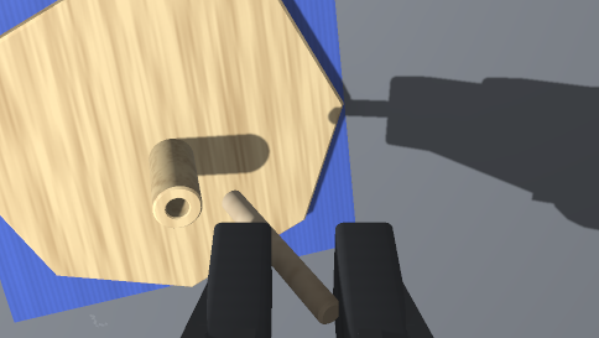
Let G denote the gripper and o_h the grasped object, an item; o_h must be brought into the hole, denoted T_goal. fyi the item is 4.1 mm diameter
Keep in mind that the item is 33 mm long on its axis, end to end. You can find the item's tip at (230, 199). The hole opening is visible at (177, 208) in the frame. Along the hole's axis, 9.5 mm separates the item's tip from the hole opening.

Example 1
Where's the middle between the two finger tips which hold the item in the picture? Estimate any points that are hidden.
(302, 261)
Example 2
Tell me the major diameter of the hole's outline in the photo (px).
23 px
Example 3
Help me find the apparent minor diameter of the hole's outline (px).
19 px
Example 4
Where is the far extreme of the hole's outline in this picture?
(179, 218)
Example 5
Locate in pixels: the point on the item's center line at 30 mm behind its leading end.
(319, 300)
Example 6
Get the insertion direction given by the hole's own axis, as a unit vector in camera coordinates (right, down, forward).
[-0.21, -0.37, 0.91]
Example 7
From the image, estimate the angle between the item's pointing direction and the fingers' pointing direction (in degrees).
30°
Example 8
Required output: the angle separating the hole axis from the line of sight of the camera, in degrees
35°
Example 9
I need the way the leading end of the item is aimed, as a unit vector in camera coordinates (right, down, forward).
[-0.50, -0.32, 0.80]
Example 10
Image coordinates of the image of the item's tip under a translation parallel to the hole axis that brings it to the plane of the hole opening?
(224, 170)
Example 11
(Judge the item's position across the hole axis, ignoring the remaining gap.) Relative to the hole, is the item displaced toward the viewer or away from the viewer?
Toward the viewer
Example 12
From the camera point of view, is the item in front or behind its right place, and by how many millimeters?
In front, 6.3 mm
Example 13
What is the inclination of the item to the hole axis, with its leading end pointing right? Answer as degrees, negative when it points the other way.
-18
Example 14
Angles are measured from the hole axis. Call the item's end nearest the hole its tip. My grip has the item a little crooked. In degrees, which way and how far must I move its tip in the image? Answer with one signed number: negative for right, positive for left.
-18°
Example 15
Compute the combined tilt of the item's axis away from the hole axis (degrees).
18°
